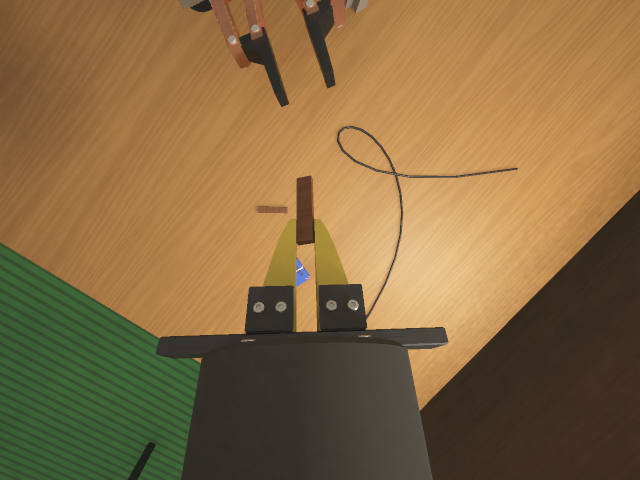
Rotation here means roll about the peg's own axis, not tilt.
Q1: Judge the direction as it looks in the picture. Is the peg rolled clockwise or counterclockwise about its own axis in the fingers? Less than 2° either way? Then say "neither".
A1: Counterclockwise
